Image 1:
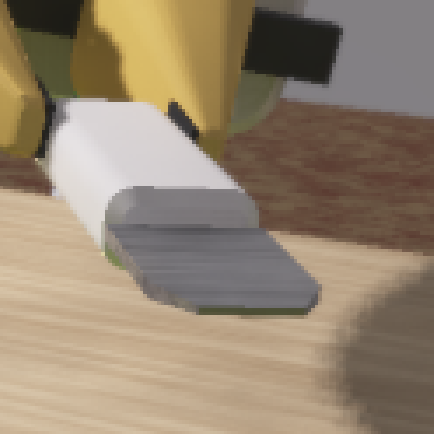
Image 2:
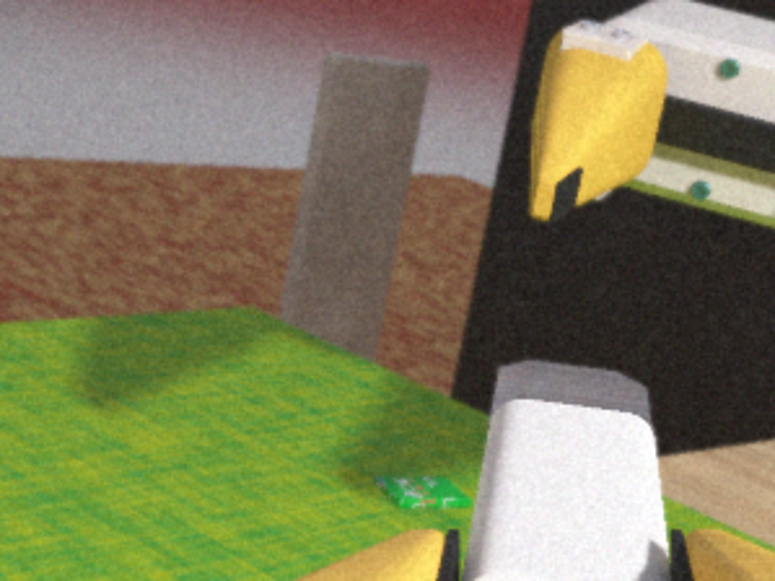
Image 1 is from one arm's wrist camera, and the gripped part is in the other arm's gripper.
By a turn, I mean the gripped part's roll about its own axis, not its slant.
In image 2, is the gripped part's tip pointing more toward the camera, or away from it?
Away
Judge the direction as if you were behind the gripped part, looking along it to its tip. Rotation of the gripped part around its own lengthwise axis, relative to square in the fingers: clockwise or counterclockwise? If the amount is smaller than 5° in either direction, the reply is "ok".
Clockwise
